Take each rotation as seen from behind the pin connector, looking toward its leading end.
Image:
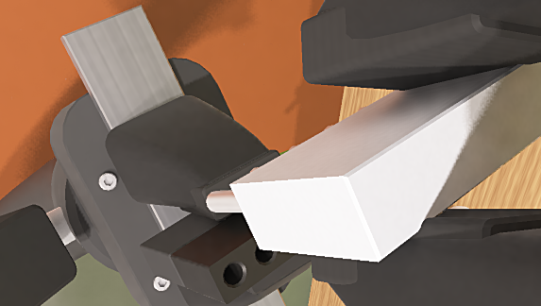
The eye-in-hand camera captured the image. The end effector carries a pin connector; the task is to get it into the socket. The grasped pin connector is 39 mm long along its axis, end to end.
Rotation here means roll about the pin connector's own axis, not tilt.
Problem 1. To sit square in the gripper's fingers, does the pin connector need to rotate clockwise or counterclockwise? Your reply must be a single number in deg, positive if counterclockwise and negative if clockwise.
-25
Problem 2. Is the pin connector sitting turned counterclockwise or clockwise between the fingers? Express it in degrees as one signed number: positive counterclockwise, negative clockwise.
+25
